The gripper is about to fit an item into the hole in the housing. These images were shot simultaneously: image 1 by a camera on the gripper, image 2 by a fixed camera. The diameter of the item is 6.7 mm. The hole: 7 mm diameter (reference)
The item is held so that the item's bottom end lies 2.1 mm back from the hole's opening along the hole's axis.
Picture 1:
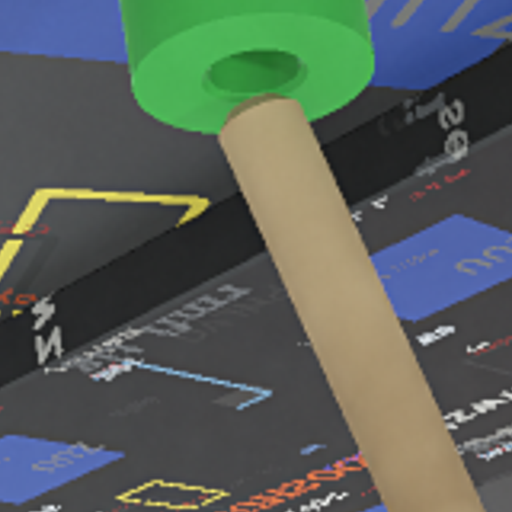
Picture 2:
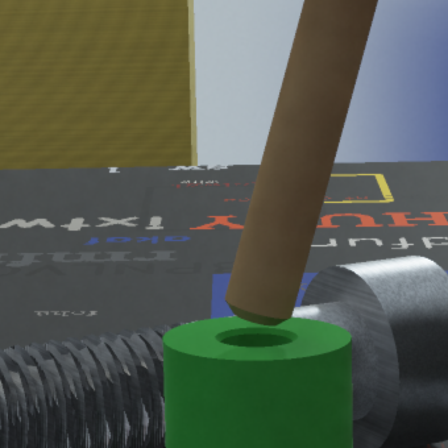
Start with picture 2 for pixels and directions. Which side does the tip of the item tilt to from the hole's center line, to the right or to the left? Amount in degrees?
left, 16 degrees
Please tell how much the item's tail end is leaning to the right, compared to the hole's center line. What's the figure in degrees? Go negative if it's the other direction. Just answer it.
16
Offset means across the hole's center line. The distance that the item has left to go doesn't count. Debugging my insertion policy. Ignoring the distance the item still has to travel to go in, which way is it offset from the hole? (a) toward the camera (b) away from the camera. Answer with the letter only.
a
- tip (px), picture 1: (253, 108)
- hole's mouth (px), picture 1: (254, 76)
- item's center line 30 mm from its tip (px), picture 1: (417, 470)
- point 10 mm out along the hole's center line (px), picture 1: (275, 201)
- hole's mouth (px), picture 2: (256, 337)
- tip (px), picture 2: (255, 318)
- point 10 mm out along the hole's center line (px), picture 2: (254, 235)
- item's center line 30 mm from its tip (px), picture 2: (336, 16)
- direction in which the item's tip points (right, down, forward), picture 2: [-0.24, 0.96, 0.16]
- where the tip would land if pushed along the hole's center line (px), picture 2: (255, 339)
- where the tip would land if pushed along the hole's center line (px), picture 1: (249, 82)
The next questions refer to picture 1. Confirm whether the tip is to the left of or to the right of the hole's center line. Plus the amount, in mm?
left, 0.5 mm
